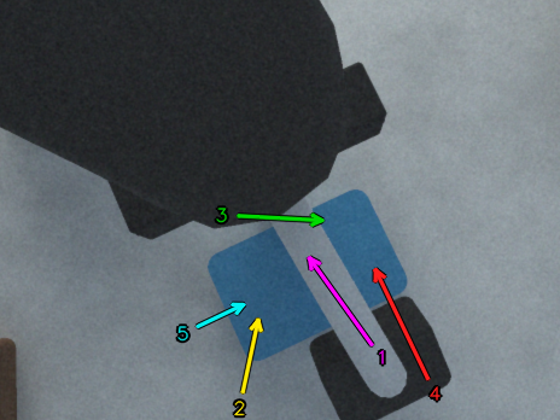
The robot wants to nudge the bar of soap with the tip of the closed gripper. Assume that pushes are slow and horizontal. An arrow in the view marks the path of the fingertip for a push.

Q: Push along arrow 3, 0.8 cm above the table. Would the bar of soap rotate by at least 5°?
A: Yes
